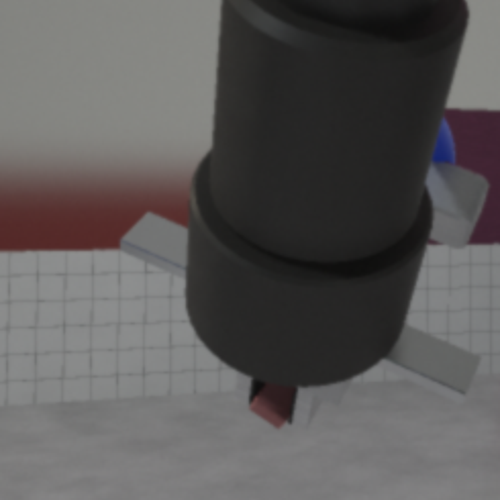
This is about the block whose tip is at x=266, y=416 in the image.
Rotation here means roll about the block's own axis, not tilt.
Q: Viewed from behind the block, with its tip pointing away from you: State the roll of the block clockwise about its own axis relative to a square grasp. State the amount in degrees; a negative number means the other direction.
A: -19
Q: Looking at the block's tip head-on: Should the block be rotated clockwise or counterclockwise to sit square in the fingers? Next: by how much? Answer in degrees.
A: Counterclockwise, 19°
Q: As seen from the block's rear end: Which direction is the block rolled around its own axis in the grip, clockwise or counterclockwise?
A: Counterclockwise
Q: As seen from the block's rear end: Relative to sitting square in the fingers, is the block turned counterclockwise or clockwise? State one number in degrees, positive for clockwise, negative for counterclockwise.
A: -19
